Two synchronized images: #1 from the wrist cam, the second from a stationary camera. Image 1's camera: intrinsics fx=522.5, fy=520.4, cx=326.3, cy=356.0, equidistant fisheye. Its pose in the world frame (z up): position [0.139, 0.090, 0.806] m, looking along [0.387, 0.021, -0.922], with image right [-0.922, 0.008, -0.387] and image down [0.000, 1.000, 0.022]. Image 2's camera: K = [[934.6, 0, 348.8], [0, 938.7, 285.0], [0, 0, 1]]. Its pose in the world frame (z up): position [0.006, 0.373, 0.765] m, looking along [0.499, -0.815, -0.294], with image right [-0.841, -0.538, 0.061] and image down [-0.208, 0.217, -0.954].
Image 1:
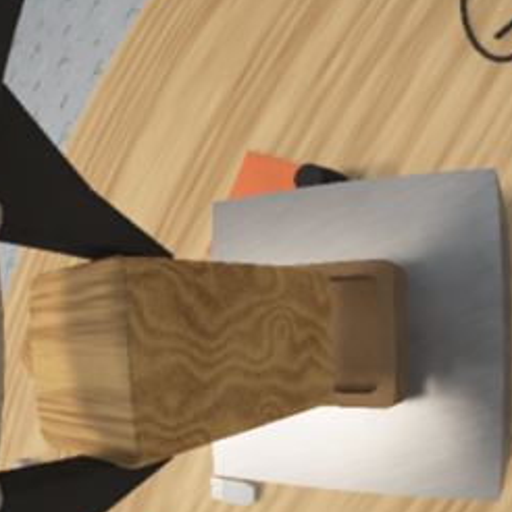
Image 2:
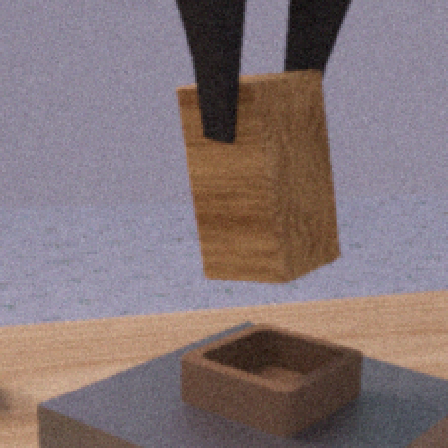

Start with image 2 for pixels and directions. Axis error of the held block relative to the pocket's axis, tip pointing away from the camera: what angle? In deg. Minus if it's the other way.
-1
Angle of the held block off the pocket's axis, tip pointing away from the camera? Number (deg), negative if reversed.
-1
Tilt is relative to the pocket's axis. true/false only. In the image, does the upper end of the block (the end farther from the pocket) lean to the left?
true
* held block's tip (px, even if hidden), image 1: (276, 337)
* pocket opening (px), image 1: (323, 334)
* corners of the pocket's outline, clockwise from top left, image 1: (272, 280), (379, 273), (380, 394), (273, 391)
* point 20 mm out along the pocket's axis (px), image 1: (301, 333)
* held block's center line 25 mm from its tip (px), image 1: (222, 344)
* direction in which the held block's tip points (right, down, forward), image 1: [0.52, -0.10, 0.85]
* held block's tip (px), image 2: (274, 267)
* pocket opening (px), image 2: (273, 354)
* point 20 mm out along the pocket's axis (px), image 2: (275, 307)
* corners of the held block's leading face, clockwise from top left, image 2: (202, 278), (264, 251), (343, 256), (284, 285)
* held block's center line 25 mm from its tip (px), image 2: (265, 204)
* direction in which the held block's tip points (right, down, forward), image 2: [0.11, 0.95, 0.28]
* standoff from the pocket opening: 37 mm
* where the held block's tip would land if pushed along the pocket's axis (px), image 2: (270, 354)
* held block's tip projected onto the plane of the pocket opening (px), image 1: (322, 338)
